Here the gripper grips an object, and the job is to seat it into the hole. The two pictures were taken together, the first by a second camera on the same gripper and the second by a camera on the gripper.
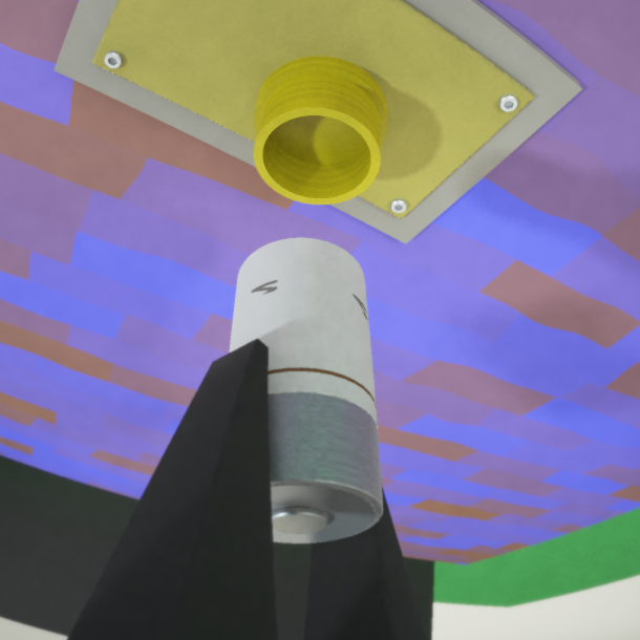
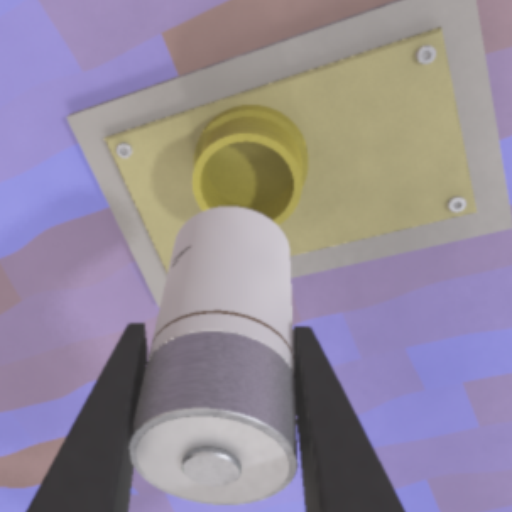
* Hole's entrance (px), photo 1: (316, 159)
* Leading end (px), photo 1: (301, 284)
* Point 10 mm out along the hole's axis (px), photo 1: (313, 186)
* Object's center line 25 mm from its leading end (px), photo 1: (299, 385)
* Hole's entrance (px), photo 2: (246, 185)
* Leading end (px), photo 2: (231, 252)
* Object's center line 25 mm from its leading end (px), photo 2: (223, 337)
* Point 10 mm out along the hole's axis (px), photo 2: (243, 201)
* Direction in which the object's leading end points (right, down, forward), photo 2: [0.10, -0.58, 0.81]
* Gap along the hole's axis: 38.2 mm
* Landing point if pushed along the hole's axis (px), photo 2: (244, 182)
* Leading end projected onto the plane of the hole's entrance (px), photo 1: (314, 162)
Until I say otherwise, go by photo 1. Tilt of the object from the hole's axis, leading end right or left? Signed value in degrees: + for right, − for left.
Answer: -4.3
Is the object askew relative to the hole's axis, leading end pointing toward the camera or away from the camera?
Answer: Away
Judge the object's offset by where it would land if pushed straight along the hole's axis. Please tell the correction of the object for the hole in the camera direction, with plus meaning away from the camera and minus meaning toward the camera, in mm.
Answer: -1.1 mm
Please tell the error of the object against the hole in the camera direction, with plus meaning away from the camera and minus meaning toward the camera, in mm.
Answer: +1.1 mm
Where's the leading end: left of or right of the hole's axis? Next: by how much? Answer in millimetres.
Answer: 0.5 mm left
